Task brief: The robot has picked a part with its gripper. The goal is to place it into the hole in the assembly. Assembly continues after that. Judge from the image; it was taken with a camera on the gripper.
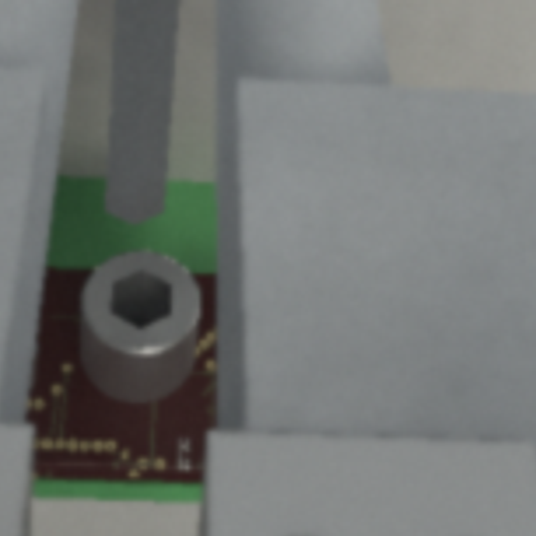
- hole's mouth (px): (141, 298)
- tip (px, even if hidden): (134, 201)
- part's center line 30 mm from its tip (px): (145, 20)
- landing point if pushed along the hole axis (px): (129, 296)
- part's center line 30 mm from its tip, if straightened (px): (144, 34)

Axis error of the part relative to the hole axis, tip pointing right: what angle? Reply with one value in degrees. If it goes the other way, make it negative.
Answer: 0

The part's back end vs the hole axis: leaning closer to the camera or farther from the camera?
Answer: farther

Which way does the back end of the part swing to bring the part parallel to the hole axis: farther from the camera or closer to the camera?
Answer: closer
